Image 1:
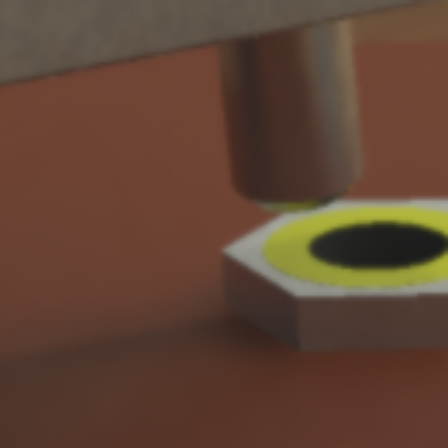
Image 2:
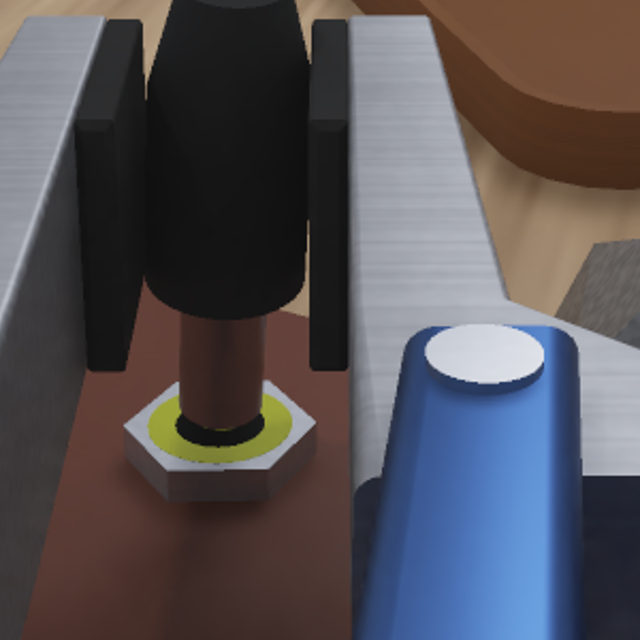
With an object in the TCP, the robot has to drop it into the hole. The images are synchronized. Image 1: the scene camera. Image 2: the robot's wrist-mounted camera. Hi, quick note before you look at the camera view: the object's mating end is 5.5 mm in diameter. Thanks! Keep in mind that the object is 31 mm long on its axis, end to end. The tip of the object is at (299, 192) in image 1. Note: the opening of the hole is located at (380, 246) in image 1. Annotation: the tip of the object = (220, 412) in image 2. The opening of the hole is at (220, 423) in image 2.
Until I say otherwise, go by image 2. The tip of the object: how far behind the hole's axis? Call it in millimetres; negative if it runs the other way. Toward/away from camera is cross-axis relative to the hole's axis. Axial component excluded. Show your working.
Image 2: lower end at (220, 412), hole at (220, 423)
Image 1: lower end at (299, 192), hole at (380, 246)
Let g be the gap along the axis, d the offset away from image 2's camera, and s the offset to the right in image 2
s ≈ 0.0 mm
In image 2 it looks 0.8 mm out along the axis: 0.85 g + 0.52 d = 0.8
In image 1 it looks -3.3 mm across the axis (right is positive): 0.85 d + 0.53 s = -3.3
Solving: g = 3.3 mm, d = -3.9 mm
Answer: -3.9
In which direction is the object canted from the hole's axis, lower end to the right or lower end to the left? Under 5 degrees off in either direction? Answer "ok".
ok
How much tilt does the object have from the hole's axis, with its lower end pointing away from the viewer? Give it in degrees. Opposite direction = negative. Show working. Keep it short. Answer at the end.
If it were straight, the object would be seen about 59° from end-on
It's seen about 52° from end-on
Its top leans 59 - 52 = 7° toward the viewer, so its lower end points away from the viewer
Answer: +7
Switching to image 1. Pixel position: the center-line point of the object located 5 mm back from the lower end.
(287, 83)
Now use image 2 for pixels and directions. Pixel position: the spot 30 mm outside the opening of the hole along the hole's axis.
(208, 9)
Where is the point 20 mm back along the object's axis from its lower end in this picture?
(229, 150)
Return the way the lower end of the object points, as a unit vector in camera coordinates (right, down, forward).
[-0.06, 0.87, 0.48]
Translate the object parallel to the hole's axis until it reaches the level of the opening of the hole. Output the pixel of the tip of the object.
(221, 454)
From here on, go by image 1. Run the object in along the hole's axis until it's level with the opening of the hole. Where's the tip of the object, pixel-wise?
(301, 265)
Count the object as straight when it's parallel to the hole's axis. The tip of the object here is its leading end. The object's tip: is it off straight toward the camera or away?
Away, by 6°.
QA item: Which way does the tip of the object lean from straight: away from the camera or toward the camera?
The tip leans 6° away from the camera.
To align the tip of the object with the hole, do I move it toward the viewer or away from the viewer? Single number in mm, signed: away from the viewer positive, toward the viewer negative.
+2.0
